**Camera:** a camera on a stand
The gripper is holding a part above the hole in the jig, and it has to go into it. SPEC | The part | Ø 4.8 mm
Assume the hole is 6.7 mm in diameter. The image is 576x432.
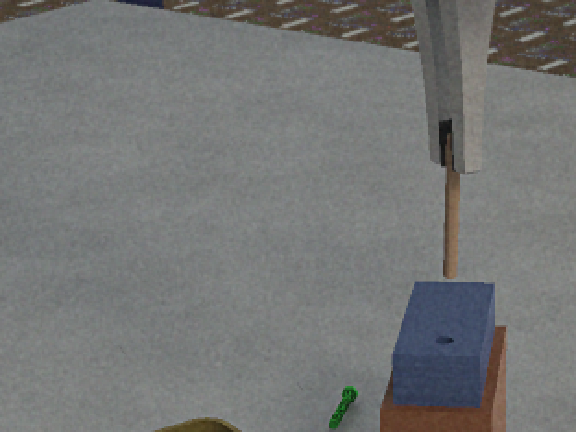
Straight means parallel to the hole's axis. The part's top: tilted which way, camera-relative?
Toward the camera.
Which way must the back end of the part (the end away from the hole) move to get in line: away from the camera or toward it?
Away from the camera
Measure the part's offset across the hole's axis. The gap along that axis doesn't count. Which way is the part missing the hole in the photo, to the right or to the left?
It's missing it to the right.
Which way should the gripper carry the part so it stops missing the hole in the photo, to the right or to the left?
It should carry it to the left.
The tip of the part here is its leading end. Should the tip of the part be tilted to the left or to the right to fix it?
The tip should be tilted to the right.
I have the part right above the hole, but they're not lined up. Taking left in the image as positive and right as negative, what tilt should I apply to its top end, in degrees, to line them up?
2°
